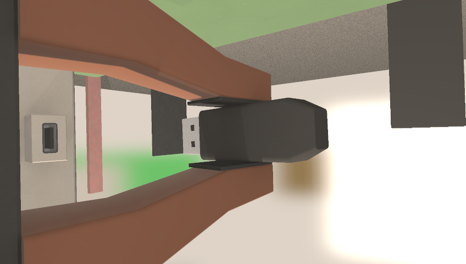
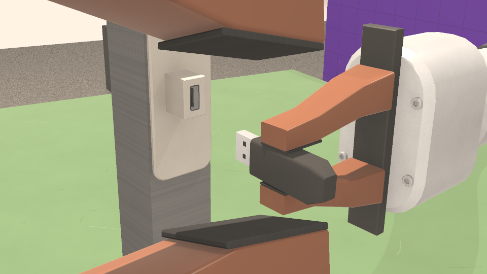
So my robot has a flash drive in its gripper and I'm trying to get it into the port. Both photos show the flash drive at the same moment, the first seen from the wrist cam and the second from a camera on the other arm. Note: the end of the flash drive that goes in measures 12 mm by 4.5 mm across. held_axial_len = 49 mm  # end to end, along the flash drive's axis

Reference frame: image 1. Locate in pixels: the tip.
(187, 136)

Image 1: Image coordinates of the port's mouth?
(50, 138)

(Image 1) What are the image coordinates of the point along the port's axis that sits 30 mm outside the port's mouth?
(70, 137)

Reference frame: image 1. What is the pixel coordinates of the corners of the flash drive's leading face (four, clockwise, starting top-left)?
(181, 118), (192, 119), (193, 153), (182, 154)

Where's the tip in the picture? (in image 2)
(239, 144)

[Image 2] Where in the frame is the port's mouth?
(194, 97)

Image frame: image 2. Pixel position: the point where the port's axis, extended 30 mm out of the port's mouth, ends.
(231, 111)

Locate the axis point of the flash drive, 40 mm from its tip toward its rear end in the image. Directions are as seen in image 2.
(310, 179)

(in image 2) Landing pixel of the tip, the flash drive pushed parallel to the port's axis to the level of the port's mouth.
(150, 105)

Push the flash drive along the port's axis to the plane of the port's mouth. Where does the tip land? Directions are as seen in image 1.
(109, 138)

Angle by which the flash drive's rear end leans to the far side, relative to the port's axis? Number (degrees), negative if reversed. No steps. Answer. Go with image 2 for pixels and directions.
-1

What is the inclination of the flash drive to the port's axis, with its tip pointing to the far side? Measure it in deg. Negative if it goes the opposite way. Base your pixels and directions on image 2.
1

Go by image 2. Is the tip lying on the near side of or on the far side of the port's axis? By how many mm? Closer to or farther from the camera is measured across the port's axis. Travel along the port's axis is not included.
Near side, 23.4 mm

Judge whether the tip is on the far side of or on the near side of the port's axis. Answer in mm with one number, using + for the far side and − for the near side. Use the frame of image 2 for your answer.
-23.4

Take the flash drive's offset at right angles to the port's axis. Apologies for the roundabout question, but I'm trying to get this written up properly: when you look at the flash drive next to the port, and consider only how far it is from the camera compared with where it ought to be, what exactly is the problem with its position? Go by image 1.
It's too far from the camera

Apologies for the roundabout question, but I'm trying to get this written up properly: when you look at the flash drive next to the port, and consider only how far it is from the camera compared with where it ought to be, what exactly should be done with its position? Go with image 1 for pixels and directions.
Move it closer to the camera
